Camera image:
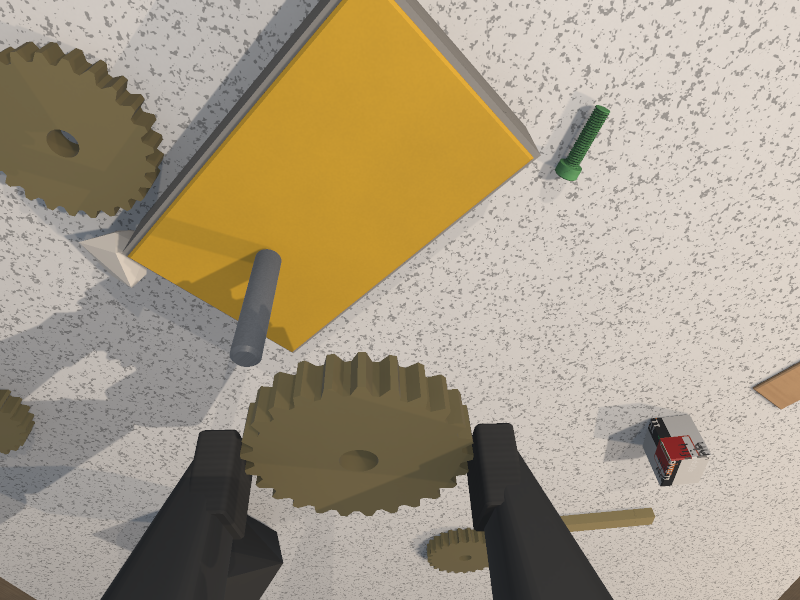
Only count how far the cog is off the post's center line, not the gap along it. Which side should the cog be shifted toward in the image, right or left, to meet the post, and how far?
Left, 29.4 mm

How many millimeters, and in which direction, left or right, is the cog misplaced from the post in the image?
29.4 mm, right
